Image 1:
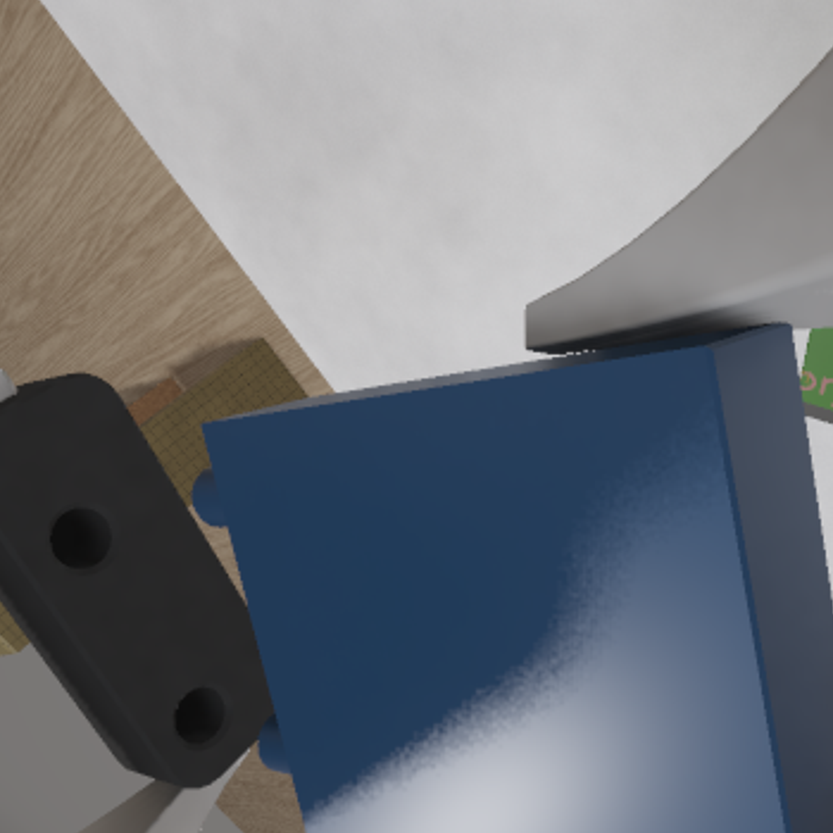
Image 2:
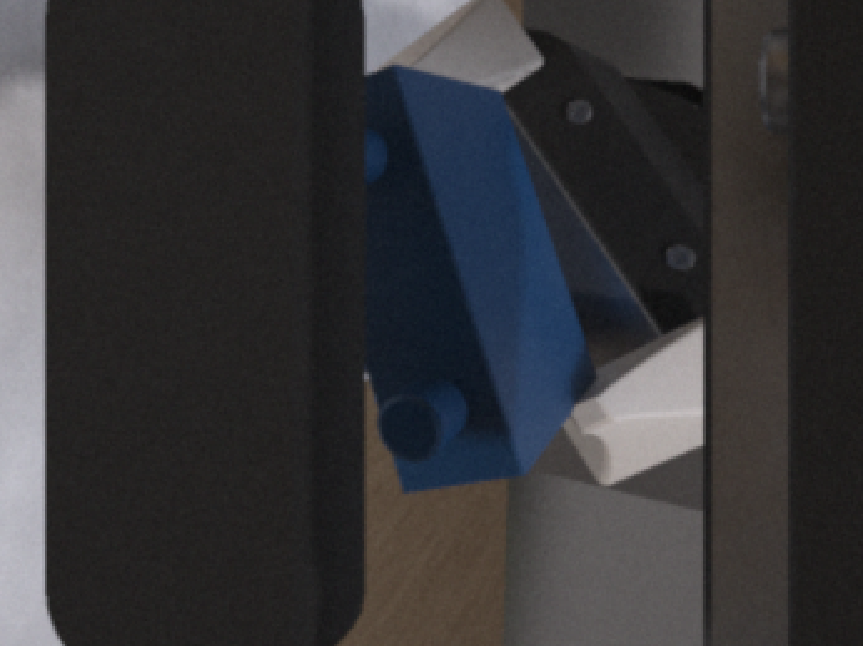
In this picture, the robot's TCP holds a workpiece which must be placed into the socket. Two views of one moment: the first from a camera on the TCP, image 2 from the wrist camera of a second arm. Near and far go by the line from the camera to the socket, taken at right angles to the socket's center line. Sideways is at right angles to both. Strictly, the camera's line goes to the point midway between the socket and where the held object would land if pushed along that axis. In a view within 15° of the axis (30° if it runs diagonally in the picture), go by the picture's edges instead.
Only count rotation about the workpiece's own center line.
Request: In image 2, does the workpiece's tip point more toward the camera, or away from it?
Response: Toward
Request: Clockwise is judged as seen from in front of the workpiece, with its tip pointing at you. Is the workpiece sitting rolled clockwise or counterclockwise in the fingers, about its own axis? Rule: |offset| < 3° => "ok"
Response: Clockwise
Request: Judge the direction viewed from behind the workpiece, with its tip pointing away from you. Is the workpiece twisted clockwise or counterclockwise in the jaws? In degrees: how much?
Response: Counterclockwise, 14.9°
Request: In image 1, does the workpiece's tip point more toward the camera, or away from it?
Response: Away
